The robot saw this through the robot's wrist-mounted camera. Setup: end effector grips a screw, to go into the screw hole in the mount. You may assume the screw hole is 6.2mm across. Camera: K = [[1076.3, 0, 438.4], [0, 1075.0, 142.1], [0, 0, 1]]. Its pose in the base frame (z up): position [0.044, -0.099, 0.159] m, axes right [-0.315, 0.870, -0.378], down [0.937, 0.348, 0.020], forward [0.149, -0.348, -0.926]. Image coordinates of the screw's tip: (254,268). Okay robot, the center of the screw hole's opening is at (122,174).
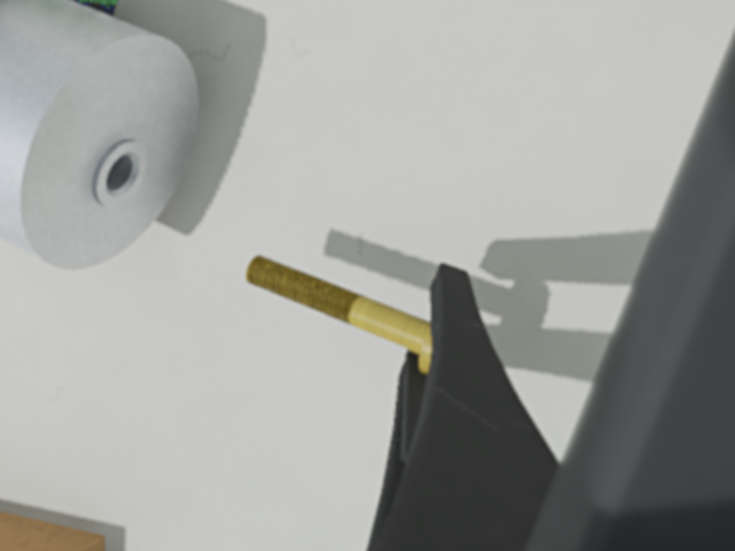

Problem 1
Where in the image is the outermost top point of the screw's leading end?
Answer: (260,254)
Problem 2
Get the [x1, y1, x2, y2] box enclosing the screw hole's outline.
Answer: [109, 156, 136, 192]
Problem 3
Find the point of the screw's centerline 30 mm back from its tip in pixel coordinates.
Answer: (421,336)
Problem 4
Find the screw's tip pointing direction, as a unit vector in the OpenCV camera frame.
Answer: [-0.87, -0.28, 0.41]
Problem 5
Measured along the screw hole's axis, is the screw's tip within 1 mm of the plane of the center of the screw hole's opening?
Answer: No
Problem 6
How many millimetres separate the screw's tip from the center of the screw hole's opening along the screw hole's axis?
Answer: 25.3 mm
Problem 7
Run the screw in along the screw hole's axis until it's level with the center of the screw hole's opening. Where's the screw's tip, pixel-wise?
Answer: (128,208)
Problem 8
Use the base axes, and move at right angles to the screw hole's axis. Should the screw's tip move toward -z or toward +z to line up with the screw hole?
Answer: +z
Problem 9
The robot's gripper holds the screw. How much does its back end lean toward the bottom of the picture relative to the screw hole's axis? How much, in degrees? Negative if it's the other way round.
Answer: -3
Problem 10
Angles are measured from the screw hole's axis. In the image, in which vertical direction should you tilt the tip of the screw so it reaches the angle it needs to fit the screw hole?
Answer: Up
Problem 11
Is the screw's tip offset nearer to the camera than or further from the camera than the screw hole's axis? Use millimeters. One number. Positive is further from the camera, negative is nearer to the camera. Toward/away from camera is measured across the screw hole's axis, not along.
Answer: 5.8
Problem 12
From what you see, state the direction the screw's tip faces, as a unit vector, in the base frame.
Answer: [0.08, -1.00, -0.05]
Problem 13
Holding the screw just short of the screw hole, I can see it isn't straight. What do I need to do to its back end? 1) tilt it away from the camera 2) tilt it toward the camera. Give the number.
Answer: 1
